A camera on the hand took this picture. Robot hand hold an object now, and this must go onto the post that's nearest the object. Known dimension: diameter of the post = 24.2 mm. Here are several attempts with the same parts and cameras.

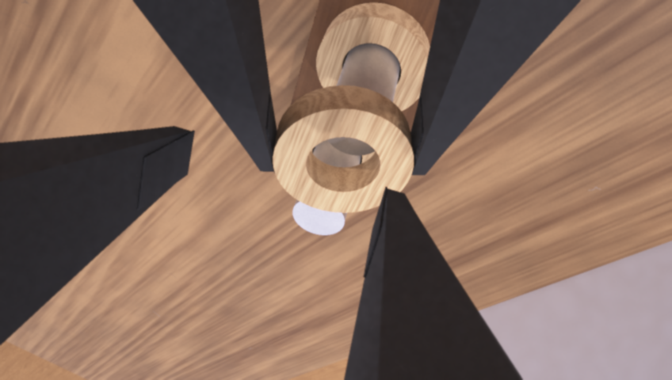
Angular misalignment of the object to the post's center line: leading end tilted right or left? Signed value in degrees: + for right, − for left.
-10
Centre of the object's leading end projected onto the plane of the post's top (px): [346, 130]

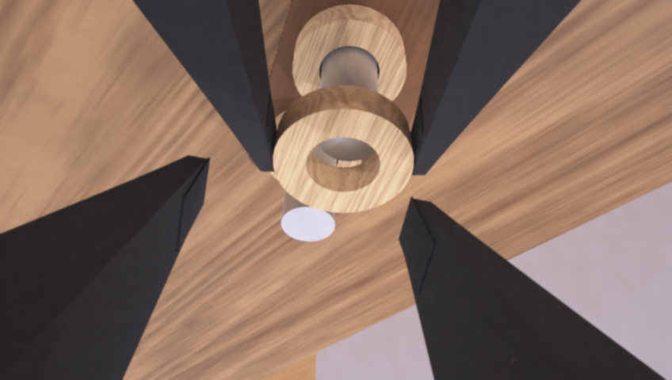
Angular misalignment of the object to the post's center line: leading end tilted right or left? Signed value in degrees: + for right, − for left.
0
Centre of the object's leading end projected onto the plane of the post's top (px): [343, 136]
